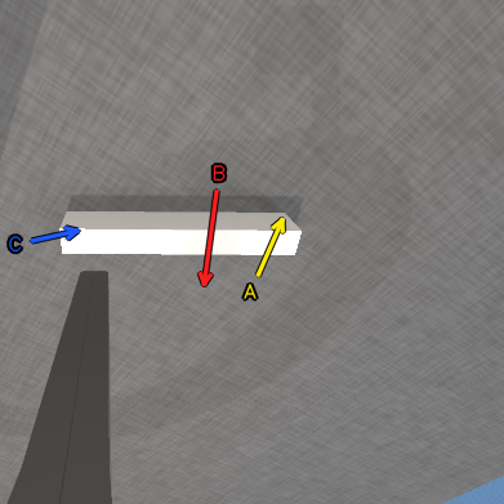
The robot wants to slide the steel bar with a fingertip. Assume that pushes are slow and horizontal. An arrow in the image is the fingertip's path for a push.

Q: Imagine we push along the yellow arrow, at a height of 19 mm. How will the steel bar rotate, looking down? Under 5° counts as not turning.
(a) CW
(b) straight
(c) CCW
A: c
